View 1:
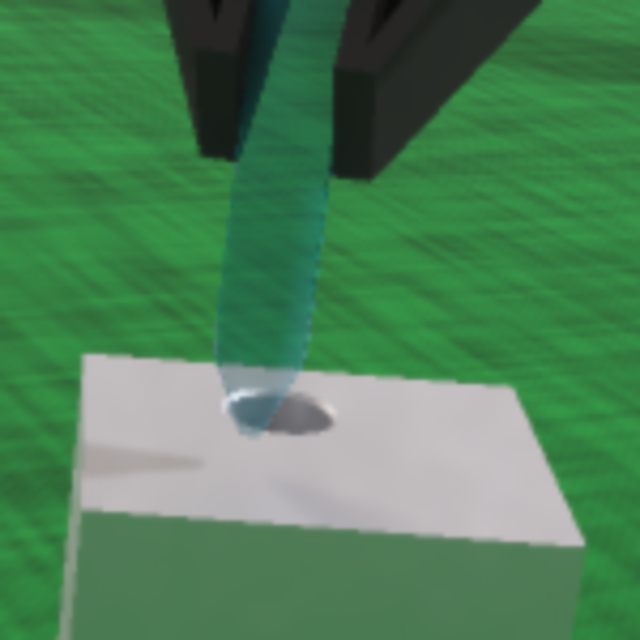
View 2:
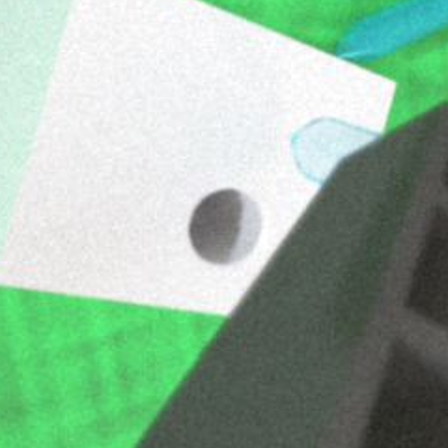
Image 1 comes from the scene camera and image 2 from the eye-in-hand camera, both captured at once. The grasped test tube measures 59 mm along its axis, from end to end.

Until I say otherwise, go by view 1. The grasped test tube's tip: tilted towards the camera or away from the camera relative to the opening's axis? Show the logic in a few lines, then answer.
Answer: If it were straight, the grasped test tube would be seen about 68° from end-on
It's seen about 72° from end-on
Its rear end leans 72 - 68 = 4° away from the camera, so its tip points towards the camera
Answer: towards
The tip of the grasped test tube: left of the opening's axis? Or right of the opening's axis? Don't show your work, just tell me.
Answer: left
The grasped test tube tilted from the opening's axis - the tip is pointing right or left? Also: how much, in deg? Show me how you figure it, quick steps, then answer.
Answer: Tip at [249, 433]
30 mm back along its center line: [283, 160]
If it were straight, that would be at [280, 165]
The difference has a component of 2.5 px right
At about 9.65 px/mm, that's 2.5 / 9.65 = 0.3 mm
Its rear end leans asin(0.3 / 30) = 1° that way, so its tip points left
Answer: left, 1 degree
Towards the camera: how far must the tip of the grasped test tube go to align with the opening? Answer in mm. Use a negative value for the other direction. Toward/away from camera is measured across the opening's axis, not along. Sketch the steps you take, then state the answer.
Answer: View 1: tip at [249, 433], opening at [280, 411]
View 2: tip at [296, 139], opening at [229, 227]
Let g be the gap along the axis, d the offset away from view 1's camera, and s the offset to the right in view 1
s ≈ -3.1 mm
In view 1 it looks -2.8 mm out along the axis: 0.93 g + 0.37 d = -2.8
In view 2 it looks -16.6 mm across the axis (down is positive): 1.0 d + 0.06 s = -16.6
Solving: g = 3.5 mm, d = -16.4 mm
Answer: -16.4
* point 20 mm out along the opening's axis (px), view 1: [299, 245]
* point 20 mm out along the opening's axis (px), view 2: [294, 255]
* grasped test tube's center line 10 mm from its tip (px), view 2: [328, 151]
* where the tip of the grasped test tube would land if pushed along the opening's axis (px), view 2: [284, 136]
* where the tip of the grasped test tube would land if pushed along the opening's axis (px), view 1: [246, 464]
